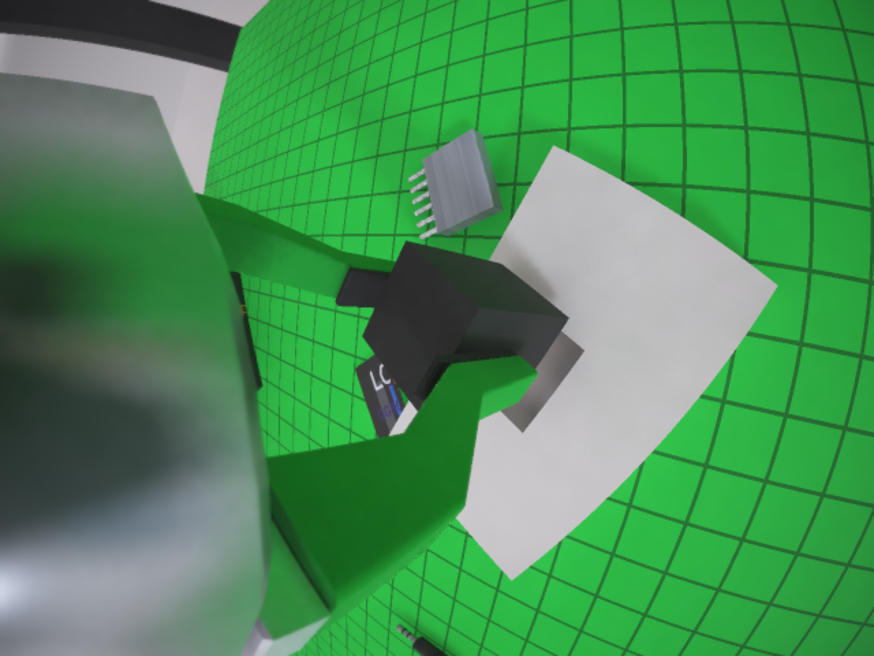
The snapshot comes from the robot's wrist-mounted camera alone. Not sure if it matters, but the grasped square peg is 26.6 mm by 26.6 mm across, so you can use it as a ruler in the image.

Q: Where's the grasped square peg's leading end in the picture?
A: (509, 329)
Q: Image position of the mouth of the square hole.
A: (514, 359)
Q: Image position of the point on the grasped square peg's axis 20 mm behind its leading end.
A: (460, 326)
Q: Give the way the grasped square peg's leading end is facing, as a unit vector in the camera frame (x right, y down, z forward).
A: [0.71, 0.03, 0.70]
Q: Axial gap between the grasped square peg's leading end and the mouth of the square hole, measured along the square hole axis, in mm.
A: 3.0 mm
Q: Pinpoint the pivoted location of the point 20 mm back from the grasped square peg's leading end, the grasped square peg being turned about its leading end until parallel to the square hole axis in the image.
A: (465, 331)
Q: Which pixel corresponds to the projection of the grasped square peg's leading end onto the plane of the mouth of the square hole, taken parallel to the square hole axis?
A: (514, 329)
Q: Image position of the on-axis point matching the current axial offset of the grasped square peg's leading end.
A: (508, 360)
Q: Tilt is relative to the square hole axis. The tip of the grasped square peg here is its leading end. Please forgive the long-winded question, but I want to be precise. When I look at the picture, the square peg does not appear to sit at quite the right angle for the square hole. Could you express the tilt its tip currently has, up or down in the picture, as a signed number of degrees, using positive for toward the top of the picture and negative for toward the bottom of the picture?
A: -4°
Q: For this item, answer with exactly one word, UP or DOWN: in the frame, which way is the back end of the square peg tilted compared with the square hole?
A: UP
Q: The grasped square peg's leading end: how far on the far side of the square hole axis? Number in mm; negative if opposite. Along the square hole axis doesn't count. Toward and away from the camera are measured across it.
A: -1.1
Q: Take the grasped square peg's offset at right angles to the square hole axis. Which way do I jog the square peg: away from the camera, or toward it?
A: away
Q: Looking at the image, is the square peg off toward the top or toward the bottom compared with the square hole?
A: It's off toward the top of the image.
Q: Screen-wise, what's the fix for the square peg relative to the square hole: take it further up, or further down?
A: Take it further down on the screen.
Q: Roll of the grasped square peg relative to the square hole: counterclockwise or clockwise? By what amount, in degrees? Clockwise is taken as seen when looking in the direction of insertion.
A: 1° counterclockwise
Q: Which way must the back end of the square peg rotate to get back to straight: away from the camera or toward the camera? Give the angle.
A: Toward the camera, 4°
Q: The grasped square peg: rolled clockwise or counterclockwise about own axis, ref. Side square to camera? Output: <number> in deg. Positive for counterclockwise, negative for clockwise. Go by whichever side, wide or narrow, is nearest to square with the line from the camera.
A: -34
